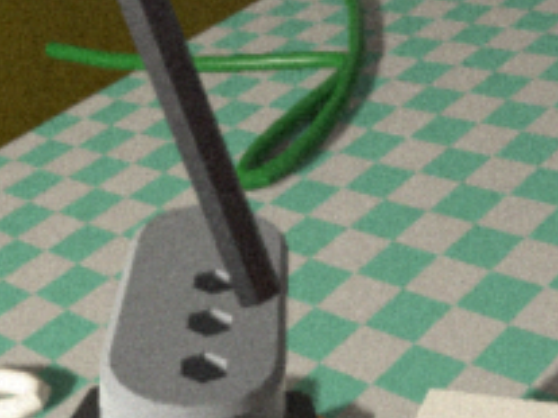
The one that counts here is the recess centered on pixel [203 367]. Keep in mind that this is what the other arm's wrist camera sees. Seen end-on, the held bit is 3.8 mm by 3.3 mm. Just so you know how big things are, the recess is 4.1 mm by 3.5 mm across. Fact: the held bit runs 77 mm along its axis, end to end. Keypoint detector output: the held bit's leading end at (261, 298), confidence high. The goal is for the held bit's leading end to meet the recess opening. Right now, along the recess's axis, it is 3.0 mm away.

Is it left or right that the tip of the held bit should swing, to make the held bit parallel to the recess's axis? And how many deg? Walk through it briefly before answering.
Tip at (261, 298)
20 mm back along its center line: (169, 64)
If it were straight, that would be at (270, 66)
The difference has a component of 102.2 px left
At about 13.54 px/mm, that's 102.2 / 13.54 = 7.5 mm
Its tail end leans asin(7.5 / 20) = 22° that way, so its tip points right
Answer: Left, 22 degrees

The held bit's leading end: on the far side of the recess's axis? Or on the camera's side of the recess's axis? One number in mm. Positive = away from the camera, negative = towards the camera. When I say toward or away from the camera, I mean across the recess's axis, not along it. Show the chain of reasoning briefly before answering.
Tip at (261, 298), recess at (203, 367)
Gap along the axis ≈ 3.0 mm
Pushed straight in, it lands at (260, 328)
Its miss has a component of 39.8 px away from the camera
Scale that way ≈ 7.47 px/mm
Offset = 39.8 / 7.47 = 5.3 mm
Answer: 5.3

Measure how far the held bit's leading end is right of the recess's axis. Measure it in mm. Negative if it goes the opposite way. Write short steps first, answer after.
Tip at (261, 298), recess at (203, 367)
Gap along the axis ≈ 3.0 mm
Pushed straight in, it lands at (260, 328)
Its miss has a component of 55.8 px right
Scale that way ≈ 12.66 px/mm
Offset = 55.8 / 12.66 = 4.4 mm
Answer: 4.4

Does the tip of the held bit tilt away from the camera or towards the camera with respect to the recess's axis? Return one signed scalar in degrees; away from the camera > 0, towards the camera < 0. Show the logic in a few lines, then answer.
If it were straight, the held bit would be seen about 57° from end-on
It's seen about 73° from end-on
Its tail end leans 73 - 57 = 16° away from the camera, so its tip points towards the camera
Answer: -16
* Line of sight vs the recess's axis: 53 degrees
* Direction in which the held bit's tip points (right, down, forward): [0.33, 0.91, 0.23]
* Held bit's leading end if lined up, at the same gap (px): (203, 336)
